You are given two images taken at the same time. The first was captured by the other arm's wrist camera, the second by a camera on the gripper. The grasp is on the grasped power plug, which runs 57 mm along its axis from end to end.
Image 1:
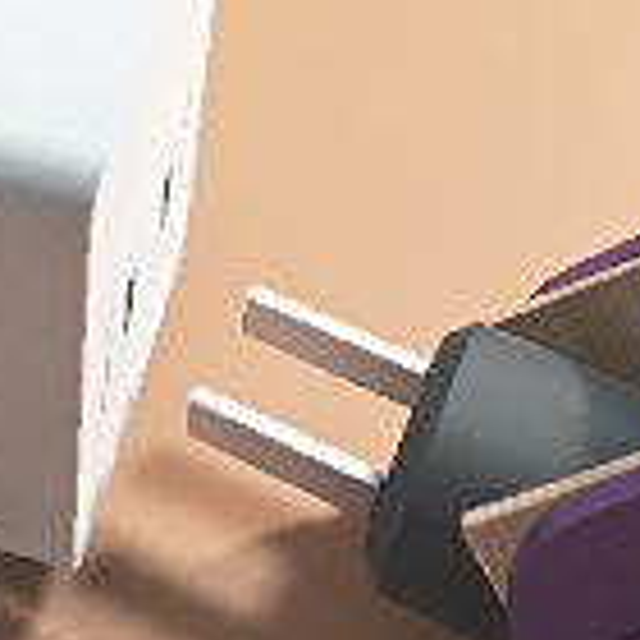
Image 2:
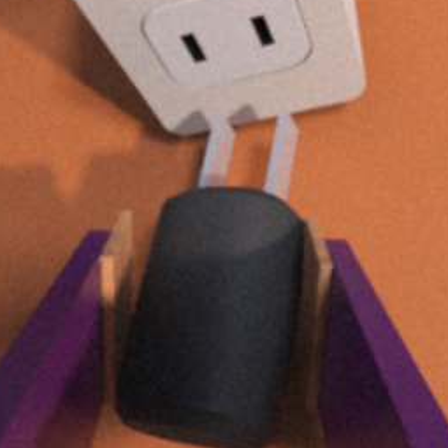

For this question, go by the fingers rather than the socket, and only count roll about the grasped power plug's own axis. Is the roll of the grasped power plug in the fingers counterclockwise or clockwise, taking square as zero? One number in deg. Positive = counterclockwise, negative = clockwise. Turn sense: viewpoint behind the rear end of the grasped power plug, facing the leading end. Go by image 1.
24

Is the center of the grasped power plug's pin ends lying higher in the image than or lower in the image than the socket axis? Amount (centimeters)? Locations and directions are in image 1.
0.80 cm lower

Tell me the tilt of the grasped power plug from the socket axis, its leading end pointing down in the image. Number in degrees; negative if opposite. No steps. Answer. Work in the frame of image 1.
-10

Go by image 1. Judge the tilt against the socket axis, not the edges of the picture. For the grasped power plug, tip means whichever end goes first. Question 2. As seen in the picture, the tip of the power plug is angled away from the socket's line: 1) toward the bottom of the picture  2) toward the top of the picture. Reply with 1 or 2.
2

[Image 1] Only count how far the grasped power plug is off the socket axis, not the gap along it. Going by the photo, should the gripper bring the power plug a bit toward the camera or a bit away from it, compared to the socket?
A bit toward the camera, 11.6 mm.

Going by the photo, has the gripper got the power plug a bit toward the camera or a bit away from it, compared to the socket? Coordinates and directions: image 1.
A bit away from the camera, 11.6 mm.

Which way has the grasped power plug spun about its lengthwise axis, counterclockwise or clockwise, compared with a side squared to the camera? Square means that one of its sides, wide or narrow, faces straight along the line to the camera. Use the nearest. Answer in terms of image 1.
clockwise

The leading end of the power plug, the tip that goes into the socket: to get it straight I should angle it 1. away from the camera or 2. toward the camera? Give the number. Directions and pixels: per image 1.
2

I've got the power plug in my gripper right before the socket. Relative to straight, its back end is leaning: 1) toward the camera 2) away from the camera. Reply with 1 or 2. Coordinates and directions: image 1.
1
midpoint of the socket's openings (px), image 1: (148, 247)
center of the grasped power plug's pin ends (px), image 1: (218, 356)
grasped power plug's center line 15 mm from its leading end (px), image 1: (363, 423)
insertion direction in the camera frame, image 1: [-0.97, -0.21, 0.14]
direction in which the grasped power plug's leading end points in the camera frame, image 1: [-0.90, -0.33, 0.29]
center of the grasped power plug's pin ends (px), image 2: (257, 121)
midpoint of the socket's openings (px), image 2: (227, 39)
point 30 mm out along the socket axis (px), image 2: (228, 185)
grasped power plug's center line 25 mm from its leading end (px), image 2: (231, 243)
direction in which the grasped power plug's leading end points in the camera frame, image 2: [0.19, -0.88, 0.44]
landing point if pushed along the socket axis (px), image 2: (256, 88)
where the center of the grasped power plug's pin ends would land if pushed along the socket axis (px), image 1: (141, 337)

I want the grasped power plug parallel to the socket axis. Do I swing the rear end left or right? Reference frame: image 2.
right

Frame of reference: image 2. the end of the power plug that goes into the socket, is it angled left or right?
right
